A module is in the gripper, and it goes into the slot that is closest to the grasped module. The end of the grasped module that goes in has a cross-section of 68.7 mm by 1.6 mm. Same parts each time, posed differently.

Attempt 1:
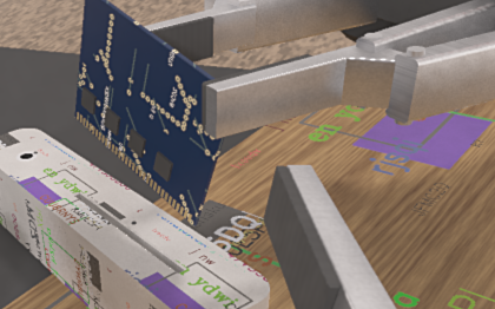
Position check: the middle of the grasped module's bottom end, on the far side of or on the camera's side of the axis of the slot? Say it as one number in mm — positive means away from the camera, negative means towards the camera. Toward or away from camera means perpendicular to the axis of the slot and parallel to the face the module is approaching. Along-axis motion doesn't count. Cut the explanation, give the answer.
-1.0
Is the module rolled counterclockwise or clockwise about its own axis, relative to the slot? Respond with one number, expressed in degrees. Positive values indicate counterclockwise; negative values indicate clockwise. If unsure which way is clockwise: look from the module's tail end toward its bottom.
4.6
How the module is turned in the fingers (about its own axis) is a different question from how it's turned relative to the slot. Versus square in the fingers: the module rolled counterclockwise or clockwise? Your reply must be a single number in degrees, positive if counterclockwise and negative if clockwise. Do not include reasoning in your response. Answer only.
13.1
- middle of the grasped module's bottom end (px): (131, 167)

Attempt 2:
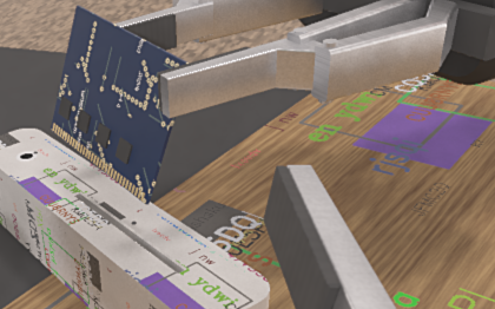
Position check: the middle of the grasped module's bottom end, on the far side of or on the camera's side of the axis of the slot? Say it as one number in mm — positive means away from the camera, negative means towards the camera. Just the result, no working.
26.7
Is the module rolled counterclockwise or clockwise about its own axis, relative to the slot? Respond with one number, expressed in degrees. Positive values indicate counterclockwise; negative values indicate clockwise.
2.5
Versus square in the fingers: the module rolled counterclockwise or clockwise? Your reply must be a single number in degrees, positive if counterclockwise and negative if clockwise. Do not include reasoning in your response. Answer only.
12.3
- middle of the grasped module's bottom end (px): (95, 164)

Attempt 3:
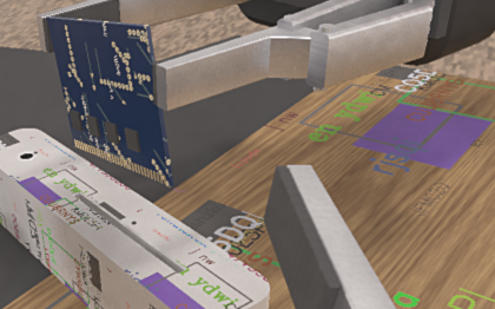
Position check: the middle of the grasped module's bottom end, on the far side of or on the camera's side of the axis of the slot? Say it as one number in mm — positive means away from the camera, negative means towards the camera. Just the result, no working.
12.2
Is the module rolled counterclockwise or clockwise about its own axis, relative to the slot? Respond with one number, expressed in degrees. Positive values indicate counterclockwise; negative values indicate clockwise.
-1.2
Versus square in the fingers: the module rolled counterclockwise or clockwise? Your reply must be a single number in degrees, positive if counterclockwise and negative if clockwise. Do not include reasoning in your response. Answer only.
0.1
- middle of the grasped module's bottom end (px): (118, 164)

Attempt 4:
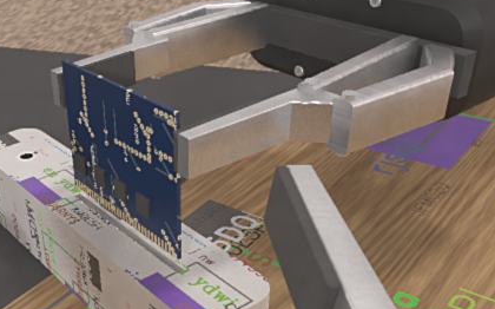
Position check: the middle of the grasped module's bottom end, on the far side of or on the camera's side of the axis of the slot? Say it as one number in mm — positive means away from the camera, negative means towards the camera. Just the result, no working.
0.0
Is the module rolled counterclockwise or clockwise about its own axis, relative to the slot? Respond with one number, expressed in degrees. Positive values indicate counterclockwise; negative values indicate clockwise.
0.0
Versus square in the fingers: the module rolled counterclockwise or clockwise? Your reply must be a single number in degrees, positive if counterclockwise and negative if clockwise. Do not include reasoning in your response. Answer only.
0.0
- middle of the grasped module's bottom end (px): (123, 218)

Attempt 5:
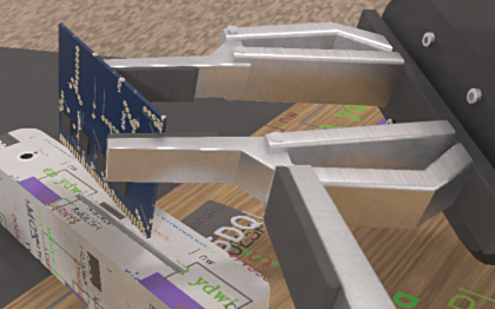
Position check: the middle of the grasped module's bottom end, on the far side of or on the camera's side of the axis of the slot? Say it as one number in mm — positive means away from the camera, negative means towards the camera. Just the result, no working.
16.7
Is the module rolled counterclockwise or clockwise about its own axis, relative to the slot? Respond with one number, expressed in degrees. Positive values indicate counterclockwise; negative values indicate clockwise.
-2.6
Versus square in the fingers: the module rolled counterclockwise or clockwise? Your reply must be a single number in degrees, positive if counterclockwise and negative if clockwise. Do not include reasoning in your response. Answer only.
27.7
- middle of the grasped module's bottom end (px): (101, 184)

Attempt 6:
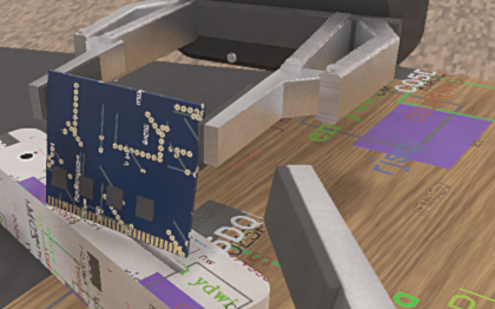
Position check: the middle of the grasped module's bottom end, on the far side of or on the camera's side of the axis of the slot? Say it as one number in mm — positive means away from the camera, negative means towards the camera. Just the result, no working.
-3.0
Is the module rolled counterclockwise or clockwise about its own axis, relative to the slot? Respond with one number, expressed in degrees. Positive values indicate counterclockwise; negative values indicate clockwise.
17.6
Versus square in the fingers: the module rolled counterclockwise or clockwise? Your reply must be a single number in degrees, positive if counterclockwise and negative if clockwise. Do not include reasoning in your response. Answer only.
0.1
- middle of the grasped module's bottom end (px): (111, 228)

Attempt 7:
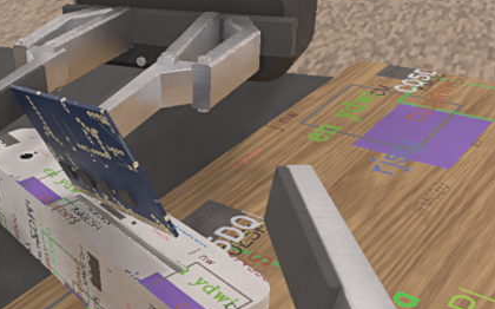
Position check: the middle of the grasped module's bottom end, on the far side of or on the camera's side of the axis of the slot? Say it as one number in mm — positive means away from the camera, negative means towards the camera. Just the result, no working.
0.6
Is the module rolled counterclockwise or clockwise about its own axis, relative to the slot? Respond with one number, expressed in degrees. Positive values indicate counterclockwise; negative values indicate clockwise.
1.8
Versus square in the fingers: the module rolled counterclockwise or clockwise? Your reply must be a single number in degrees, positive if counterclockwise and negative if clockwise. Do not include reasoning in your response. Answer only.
-22.1
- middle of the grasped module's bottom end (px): (122, 210)

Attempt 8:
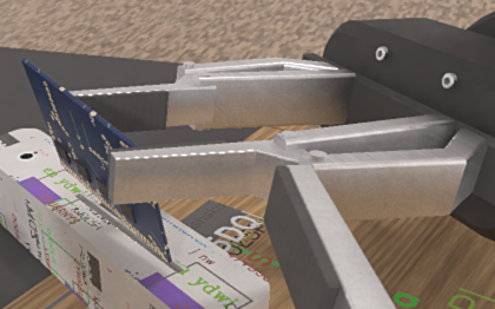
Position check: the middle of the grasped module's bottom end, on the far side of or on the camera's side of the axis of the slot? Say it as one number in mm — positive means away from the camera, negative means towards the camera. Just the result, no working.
-2.8
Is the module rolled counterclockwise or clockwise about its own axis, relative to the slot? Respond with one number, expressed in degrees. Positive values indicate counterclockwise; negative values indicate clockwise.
-0.2
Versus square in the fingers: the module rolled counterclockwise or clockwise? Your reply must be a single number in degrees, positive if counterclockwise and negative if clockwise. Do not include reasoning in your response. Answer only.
15.6
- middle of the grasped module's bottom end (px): (112, 209)
